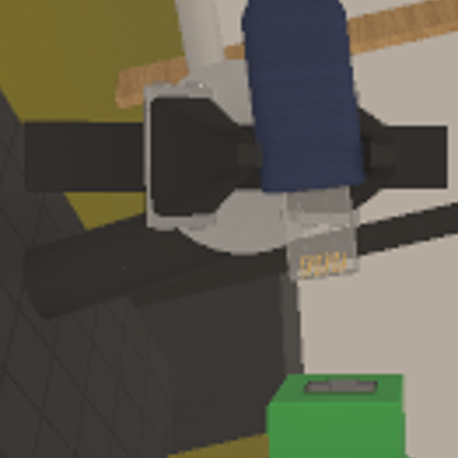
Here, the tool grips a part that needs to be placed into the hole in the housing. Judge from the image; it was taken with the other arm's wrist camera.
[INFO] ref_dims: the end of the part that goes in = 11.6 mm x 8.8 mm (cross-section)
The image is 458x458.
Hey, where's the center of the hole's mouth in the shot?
[340, 386]
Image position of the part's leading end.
[323, 275]
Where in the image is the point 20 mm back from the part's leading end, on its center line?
[310, 160]
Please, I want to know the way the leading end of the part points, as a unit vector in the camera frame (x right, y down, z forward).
[0.11, 0.99, 0.06]
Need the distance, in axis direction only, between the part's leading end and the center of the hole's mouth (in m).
0.0211
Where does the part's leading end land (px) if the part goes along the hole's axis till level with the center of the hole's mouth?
[324, 395]
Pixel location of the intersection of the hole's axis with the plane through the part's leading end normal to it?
[340, 270]
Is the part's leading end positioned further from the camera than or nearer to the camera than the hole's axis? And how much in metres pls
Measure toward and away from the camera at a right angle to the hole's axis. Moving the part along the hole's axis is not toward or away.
Can't tell exactly from this view: probably between 0.0080 m nearer and 0.0030 m further. A closer look or another angle would help.
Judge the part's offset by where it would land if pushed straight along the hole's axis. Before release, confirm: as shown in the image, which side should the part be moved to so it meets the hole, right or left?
Right
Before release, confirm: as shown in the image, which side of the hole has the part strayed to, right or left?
Left
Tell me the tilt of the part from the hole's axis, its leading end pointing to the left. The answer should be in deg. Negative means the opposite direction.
-6
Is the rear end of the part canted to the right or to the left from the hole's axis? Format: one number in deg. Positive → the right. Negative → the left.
-6
